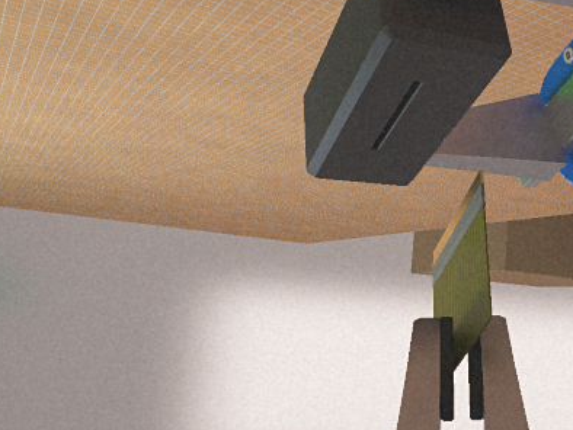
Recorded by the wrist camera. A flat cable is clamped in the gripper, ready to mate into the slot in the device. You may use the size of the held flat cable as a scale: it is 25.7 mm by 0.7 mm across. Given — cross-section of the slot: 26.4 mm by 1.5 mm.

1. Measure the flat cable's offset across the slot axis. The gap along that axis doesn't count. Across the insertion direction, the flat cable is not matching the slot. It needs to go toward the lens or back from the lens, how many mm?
Toward the lens, 5.3 mm.
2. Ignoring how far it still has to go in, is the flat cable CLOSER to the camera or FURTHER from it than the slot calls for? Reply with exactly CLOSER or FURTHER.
FURTHER
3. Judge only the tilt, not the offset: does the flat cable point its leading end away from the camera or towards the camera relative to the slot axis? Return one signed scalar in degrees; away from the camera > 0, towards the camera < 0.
20
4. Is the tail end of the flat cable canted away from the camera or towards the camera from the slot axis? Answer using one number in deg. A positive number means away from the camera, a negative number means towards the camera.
-20
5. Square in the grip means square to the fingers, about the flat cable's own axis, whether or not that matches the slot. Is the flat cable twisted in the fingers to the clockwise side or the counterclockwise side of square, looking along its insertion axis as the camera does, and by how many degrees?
the clockwise side, 23 degrees
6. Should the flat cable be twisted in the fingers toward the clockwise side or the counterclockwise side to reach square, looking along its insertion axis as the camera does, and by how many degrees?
the counterclockwise side, 23 degrees
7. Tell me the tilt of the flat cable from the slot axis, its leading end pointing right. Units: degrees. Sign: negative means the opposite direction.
6
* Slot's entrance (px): (394, 118)
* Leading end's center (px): (456, 213)
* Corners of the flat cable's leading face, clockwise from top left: (479, 171), (482, 172), (436, 252), (433, 251)
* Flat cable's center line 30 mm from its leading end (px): (459, 333)
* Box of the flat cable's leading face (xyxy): [433, 171, 482, 252]
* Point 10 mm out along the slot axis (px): (399, 158)
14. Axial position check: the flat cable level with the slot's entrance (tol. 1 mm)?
No
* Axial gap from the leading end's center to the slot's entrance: 21.9 mm
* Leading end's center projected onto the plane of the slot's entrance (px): (443, 125)
